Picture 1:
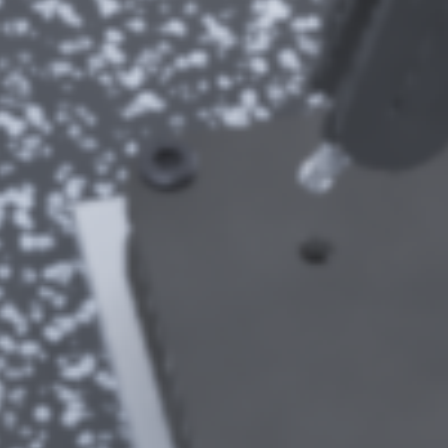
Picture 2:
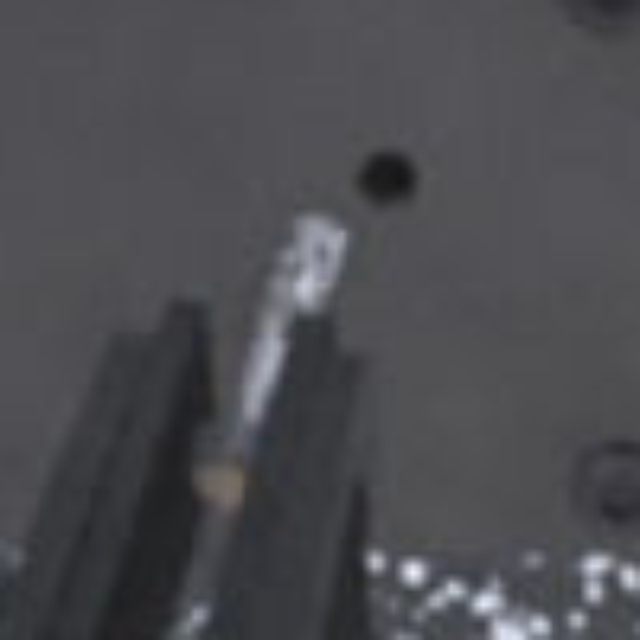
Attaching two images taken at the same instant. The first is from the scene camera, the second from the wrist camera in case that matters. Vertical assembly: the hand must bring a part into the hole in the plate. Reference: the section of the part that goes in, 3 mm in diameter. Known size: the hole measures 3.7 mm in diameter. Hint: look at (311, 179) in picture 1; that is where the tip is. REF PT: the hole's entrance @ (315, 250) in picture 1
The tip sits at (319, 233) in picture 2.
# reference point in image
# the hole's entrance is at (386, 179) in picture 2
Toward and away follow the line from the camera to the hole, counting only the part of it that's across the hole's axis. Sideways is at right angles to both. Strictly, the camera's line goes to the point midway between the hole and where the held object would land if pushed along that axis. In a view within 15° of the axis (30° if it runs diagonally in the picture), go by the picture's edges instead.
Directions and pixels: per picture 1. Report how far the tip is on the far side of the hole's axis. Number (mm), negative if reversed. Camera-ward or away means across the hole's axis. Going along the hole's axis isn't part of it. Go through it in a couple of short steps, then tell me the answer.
Picture 1: tip at (311, 179), hole at (315, 250)
Picture 2: tip at (319, 233), hole at (386, 179)
Let g be the gap along the axis, d the offset away from picture 1's camera, and s the offset to the right in picture 1
s ≈ -0.7 mm
In picture 1 it looks 7.2 mm out along the axis: 0.67 g + 0.74 d = 7.2
In picture 2 it looks -2.1 mm across the axis (right is positive): 0.97 d + 0.23 s = -2.1
Solving: g = 13.0 mm, d = -2.0 mm
So: -2.0
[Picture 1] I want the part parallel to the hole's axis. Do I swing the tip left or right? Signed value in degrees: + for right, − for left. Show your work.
Tip at (311, 179)
10 mm back along its center line: (363, 123)
If it were straight, that would be at (314, 112)
The difference has a component of 49.6 px right
At about 9.84 px/mm, that's 49.6 / 9.84 = 5.0 mm
Its tail end leans asin(5.0 / 10) = 30° that way, so its tip points left
So: +30
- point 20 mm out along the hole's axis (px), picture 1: (321, 118)
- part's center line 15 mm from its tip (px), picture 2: (245, 446)
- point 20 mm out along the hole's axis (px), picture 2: (326, 300)
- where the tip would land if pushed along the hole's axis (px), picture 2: (358, 161)
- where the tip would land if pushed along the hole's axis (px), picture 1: (308, 263)
